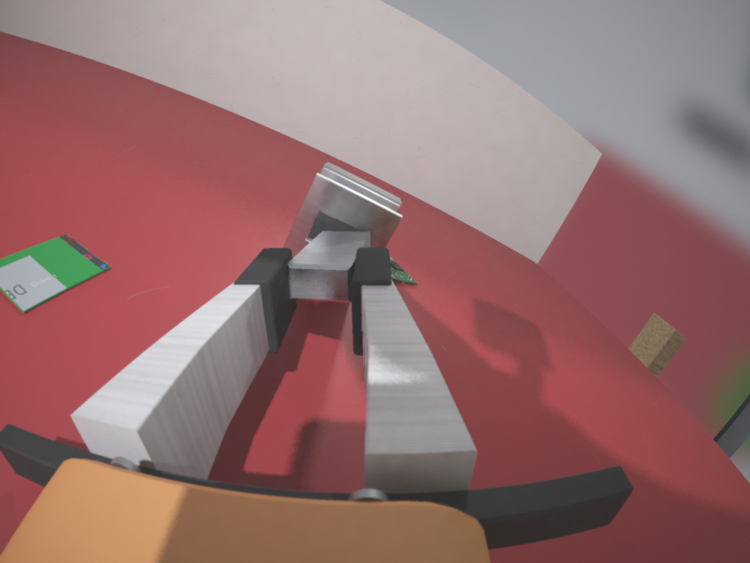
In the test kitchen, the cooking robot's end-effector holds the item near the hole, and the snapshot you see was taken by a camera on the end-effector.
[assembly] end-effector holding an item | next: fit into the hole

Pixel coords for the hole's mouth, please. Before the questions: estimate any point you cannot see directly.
(336, 237)

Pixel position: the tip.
(346, 244)

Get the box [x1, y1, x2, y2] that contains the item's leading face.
[325, 233, 368, 256]

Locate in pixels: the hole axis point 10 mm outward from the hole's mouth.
(333, 243)

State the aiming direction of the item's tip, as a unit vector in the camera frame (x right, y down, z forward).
[0.10, -0.32, 0.94]

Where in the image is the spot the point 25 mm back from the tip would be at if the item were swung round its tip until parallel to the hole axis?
(341, 264)

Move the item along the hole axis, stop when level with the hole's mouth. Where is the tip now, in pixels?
(347, 242)

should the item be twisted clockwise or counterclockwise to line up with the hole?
clockwise

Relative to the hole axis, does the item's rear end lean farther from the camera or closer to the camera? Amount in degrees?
1° closer

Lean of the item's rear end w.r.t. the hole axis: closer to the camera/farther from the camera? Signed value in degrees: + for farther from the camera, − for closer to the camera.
-1

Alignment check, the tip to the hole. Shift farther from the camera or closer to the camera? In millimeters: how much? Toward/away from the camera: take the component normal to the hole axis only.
0.7 mm closer

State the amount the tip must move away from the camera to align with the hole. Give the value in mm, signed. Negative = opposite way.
-0.7

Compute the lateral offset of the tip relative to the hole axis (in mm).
5.7
